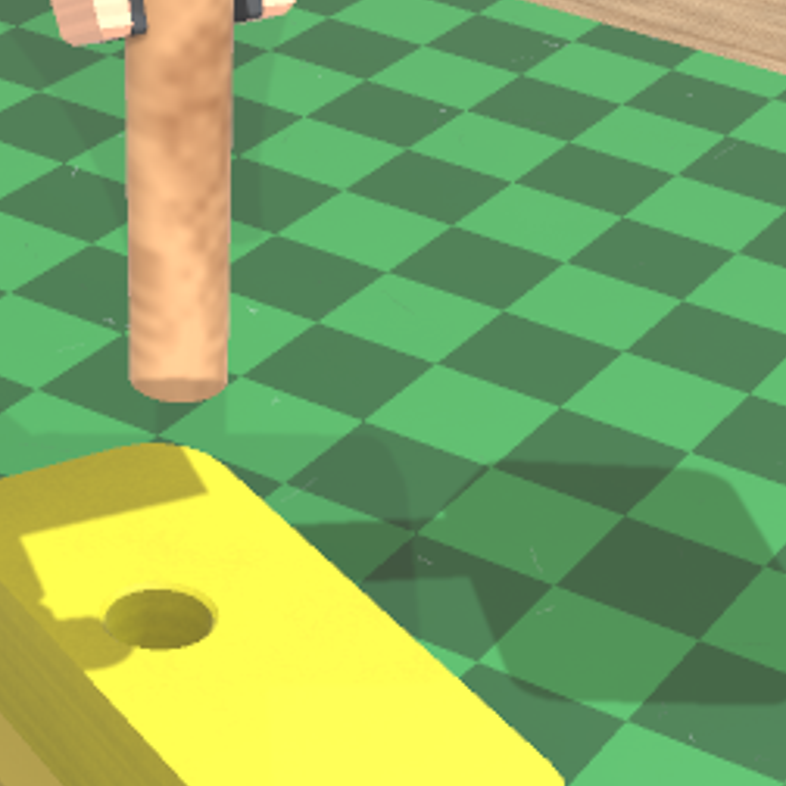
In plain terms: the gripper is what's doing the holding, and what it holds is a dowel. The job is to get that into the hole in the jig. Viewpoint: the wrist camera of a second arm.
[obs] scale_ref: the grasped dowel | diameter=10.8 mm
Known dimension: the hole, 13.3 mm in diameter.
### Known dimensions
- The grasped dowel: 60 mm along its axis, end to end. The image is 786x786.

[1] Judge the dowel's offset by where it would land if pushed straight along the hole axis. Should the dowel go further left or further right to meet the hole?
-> left
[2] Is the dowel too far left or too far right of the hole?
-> right
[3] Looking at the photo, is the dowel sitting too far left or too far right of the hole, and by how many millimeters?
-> Too far right, 2 mm
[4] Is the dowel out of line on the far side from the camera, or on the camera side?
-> On the camera side, 4 mm.
